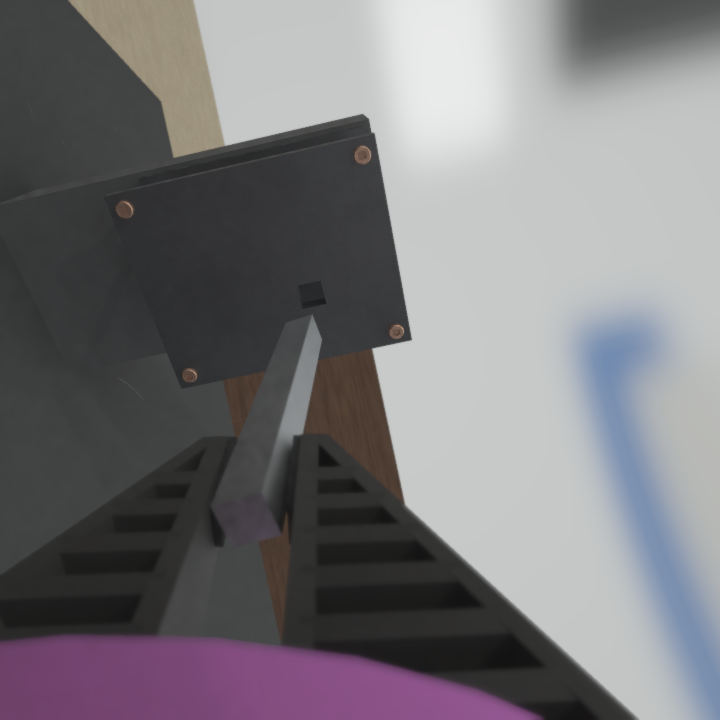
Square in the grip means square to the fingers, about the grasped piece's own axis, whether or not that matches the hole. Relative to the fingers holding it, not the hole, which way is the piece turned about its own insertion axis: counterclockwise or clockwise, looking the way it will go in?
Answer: Counterclockwise
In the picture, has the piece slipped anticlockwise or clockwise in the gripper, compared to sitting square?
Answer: anticlockwise
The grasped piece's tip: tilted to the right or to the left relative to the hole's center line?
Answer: Right
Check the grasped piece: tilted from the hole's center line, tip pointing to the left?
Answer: No
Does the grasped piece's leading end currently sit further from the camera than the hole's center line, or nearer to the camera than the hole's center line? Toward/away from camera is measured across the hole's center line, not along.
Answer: Nearer
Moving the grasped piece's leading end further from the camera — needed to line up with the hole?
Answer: Yes
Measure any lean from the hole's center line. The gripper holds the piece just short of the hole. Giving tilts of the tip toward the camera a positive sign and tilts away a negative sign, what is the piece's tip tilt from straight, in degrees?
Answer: -3.4°
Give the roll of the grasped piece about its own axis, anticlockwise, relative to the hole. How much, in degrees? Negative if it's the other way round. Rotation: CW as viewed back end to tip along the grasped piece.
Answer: +6.7
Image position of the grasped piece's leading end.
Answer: [303, 331]
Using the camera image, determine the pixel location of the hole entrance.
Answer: [311, 295]
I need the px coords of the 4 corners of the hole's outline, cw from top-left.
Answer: [295, 285], [320, 280], [326, 303], [302, 309]
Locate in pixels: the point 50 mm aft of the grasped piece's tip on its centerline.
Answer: [279, 411]
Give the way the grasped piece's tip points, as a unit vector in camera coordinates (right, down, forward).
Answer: [0.02, -0.39, 0.92]
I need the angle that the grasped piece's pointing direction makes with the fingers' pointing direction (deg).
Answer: 4.6°
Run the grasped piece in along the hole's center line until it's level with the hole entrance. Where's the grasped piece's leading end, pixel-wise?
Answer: [308, 279]
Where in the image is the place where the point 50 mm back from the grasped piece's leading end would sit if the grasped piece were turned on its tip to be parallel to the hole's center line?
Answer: [296, 425]
